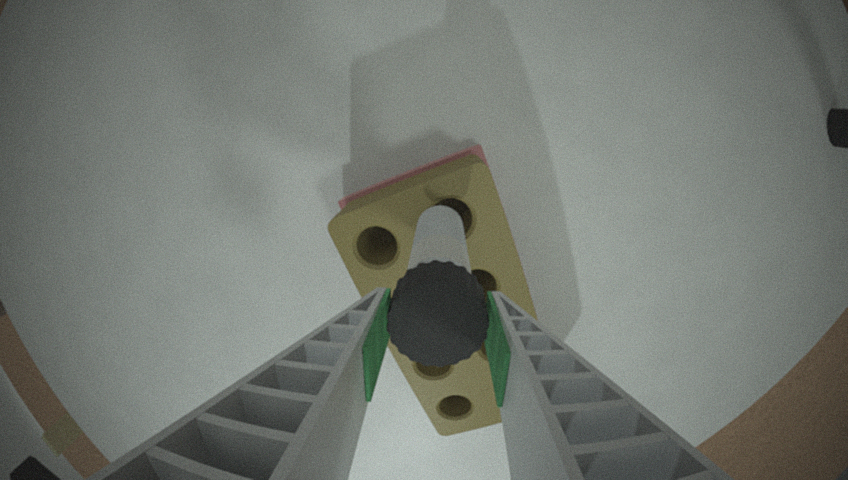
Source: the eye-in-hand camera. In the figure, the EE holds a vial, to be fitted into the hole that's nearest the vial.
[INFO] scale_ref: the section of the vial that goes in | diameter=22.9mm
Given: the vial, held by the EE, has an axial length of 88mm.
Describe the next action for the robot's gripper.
Shift the vial 5.6 mm right. Then slide it straight in.
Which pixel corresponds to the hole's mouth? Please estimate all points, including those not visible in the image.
(450, 220)
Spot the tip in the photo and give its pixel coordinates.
(439, 227)
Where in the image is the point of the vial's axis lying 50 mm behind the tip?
(439, 269)
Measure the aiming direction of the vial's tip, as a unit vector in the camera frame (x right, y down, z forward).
[0.05, -0.34, 0.94]
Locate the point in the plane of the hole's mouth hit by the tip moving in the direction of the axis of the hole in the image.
(440, 220)
